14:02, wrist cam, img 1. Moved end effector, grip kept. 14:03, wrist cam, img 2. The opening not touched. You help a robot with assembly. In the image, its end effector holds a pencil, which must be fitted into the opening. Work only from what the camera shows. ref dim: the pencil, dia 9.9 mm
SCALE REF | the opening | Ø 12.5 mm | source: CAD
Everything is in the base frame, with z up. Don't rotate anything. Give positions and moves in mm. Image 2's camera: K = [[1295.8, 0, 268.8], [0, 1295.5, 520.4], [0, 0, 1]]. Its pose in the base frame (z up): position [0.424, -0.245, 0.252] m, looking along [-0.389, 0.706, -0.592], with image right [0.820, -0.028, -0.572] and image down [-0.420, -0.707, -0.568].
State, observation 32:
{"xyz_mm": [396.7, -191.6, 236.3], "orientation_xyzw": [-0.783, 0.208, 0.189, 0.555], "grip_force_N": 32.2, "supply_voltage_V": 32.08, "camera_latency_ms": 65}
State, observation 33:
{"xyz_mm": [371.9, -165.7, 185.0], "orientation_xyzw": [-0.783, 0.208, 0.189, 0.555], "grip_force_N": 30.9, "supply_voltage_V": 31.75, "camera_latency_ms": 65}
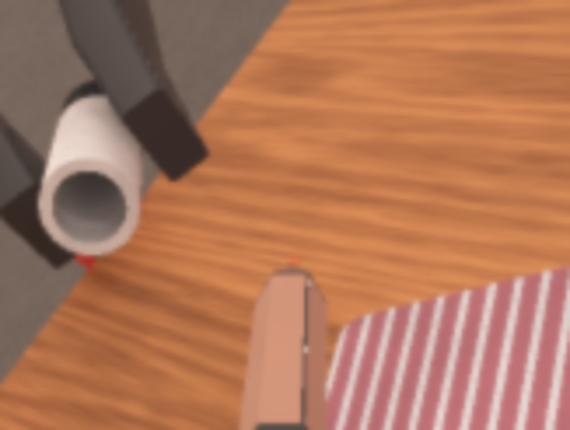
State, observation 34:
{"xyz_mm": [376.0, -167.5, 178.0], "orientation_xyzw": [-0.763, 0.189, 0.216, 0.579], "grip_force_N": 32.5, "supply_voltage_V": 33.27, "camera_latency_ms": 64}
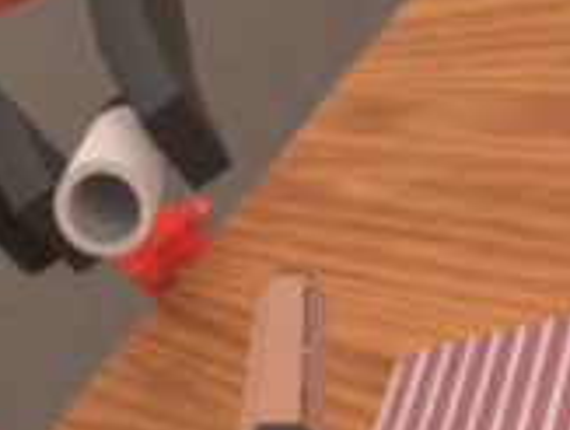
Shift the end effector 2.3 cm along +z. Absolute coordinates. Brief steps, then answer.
Now at [376.0, -167.5, 178.0]
Move by [0.0, 0.0, 23.0]
x: 376.0 + 0.0 = 376.0
y: -167.5 + 0.0 = -167.5
z: 178.0 + 23.0 = 201.0
So: [376.0, -167.5, 201.0]
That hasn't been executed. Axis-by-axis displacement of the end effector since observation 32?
[-20.7, 24.1, -58.3]
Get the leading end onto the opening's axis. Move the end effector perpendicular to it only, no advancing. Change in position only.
[-26.2, 1.5, 18.4]
